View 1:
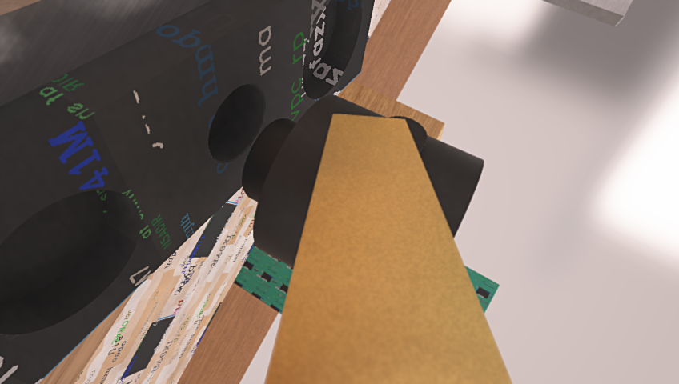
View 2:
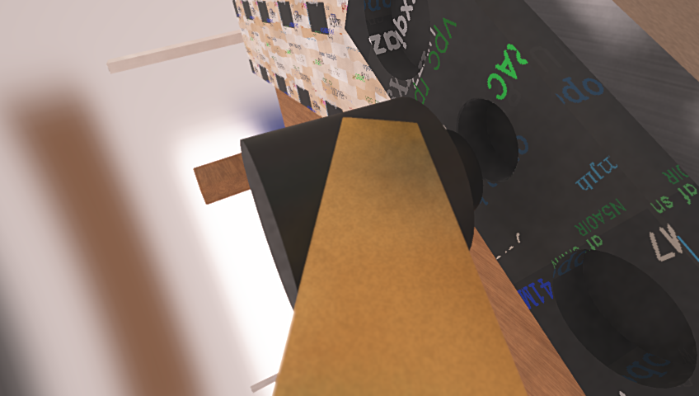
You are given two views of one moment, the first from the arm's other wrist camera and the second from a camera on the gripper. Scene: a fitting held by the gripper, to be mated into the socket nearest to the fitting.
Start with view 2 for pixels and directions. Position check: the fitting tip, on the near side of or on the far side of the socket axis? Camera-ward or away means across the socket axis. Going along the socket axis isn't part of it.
Near side
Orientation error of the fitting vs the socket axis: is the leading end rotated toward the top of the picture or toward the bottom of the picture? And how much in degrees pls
3° down
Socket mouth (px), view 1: (239, 124)
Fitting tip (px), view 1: (267, 157)
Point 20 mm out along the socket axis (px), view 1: (284, 149)
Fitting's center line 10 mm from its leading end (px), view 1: (292, 169)
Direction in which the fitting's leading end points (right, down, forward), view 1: [-0.88, -0.43, 0.20]
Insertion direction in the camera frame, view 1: [-0.85, -0.47, 0.23]
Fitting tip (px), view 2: (455, 171)
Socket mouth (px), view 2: (484, 141)
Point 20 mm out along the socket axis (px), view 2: (437, 159)
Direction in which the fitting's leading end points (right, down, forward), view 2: [0.91, -0.30, 0.28]
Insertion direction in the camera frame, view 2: [0.89, -0.35, 0.30]
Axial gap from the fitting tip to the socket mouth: 17 mm
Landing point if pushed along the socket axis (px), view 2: (495, 155)
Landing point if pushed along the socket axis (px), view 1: (227, 135)
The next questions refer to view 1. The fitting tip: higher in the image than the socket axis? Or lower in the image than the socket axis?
Lower
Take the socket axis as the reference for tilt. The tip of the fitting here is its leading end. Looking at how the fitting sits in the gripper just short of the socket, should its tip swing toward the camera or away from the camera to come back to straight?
Its tip should swing 2° away from the camera.
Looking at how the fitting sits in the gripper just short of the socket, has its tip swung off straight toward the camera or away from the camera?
Its tip has swung 2° toward the camera.
